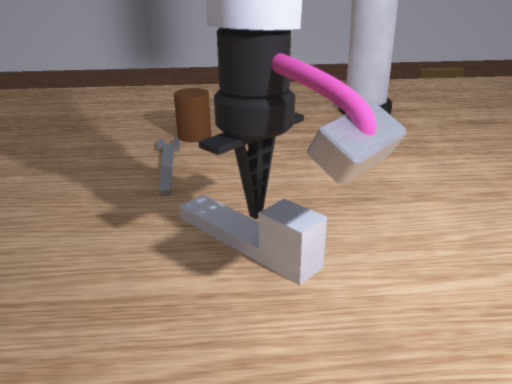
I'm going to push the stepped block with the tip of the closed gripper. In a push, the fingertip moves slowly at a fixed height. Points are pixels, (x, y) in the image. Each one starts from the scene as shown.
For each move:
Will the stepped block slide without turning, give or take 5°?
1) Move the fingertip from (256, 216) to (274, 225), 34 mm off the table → Yes
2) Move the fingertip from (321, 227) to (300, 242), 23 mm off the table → No
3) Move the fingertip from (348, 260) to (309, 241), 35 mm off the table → Yes
